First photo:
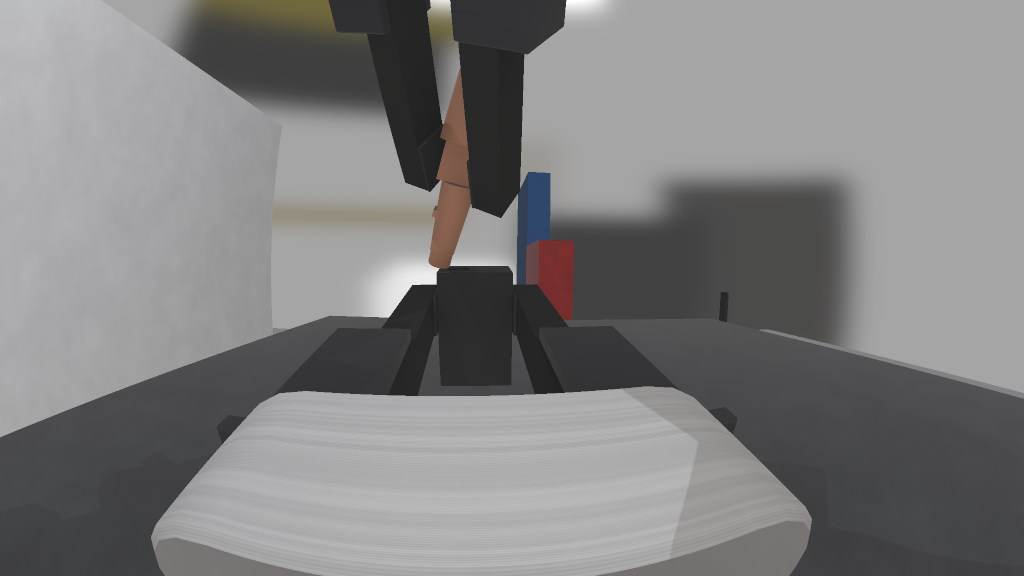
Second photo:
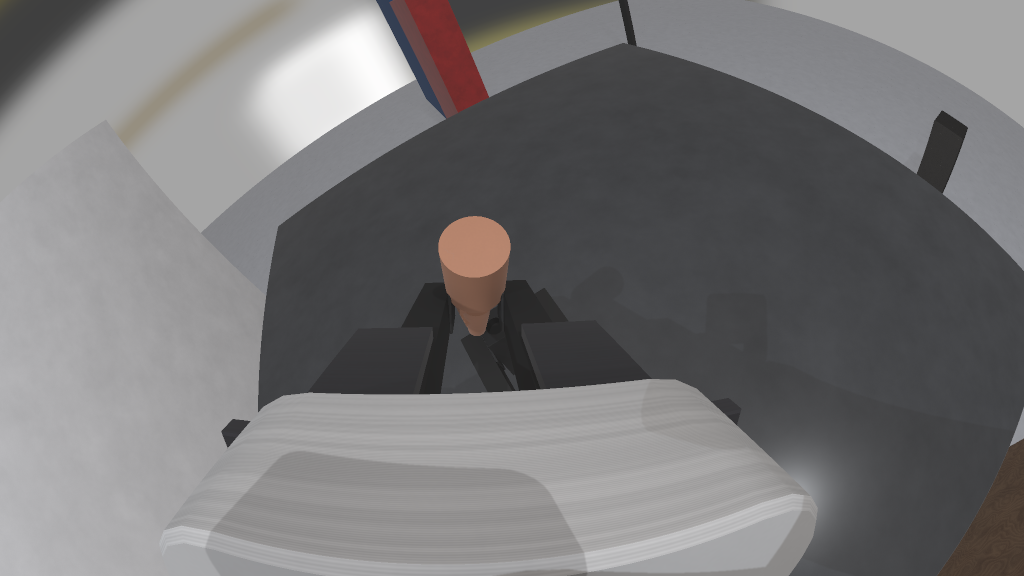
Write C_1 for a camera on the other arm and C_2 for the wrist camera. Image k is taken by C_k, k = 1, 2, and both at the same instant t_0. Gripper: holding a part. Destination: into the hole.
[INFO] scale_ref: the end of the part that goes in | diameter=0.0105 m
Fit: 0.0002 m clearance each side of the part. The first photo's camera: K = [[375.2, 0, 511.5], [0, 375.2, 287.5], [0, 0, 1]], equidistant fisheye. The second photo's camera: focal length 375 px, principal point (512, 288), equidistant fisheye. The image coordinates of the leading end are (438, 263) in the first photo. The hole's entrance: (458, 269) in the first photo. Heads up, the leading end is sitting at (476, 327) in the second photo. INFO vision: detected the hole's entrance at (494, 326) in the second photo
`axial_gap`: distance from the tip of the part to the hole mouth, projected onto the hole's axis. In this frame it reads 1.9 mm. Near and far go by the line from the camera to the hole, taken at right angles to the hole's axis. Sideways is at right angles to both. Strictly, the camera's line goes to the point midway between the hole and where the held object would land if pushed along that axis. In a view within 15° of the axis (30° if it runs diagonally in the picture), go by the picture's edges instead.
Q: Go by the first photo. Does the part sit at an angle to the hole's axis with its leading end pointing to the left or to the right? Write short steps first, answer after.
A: Leading end at (438, 263)
50 mm back along its center line: (466, 159)
If it were straight, that would be at (439, 156)
The difference has a component of 26.4 px to the right
At about 2.25 px/mm, that's 26.4 / 2.25 = 11.7 mm
Its back end leans asin(11.7 / 50) = 14° that way, so its leading end points to the left
=> left

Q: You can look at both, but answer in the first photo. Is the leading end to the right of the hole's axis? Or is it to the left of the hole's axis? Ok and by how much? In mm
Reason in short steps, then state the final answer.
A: Leading end at (438, 263), hole at (458, 269)
Gap along the axis ≈ 1.9 mm
Pushed straight in, it lands at (439, 267)
Its miss has a component of 19.9 px to the left
Scale that way ≈ 2.16 px/mm
Offset = 19.9 / 2.16 = 9.2 mm
=> left, 9.2 mm

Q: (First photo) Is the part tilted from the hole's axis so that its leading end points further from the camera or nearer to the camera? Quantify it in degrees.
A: further, 16 degrees

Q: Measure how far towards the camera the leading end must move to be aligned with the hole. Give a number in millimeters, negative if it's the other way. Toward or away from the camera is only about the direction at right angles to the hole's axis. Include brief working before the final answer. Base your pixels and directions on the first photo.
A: The first photo: leading end at (438, 263), hole at (458, 269)
The second photo: leading end at (476, 327), hole at (494, 326)
Let g be the gap along the axis, d the offset away from the first photo's camera, and s the offset to the right in the first photo
s ≈ -9.2 mm
In the first photo it looks 2.5 mm out along the axis: 0.99 g + 0.14 d = 2.5
In the second photo it looks 5.3 mm out along the axis: 0.52 g + 0.85 d - 0.02 s = 5.3
Solving: g = 1.8 mm, d = 4.9 mm
=> 4.9

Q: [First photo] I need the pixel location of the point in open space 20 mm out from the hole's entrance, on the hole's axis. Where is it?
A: (458, 225)

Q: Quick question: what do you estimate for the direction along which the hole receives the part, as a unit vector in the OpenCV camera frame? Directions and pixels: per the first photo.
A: [-0.01, 0.98, 0.19]

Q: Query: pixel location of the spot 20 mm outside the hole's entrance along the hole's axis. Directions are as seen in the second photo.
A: (483, 310)

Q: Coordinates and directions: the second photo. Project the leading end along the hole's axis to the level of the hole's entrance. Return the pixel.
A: (478, 329)
